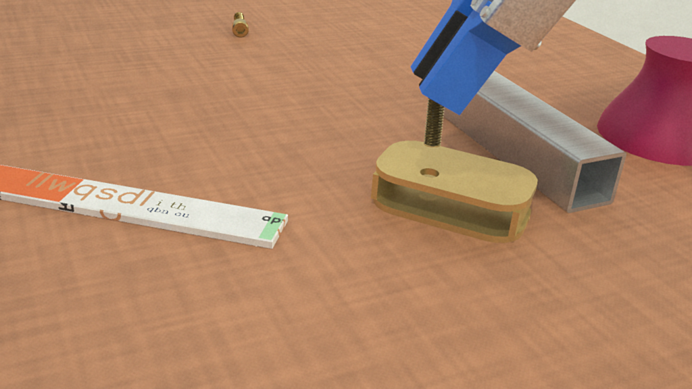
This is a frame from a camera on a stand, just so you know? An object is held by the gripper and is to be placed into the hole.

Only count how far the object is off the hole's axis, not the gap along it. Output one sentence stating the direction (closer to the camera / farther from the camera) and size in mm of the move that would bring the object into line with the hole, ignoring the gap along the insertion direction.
Move it 7.1 mm farther from the camera.
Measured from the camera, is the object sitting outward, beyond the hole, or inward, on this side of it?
Inward
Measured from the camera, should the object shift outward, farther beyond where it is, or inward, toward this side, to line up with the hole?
Outward
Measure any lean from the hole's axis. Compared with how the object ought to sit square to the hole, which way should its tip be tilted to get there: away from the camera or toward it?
Away from the camera
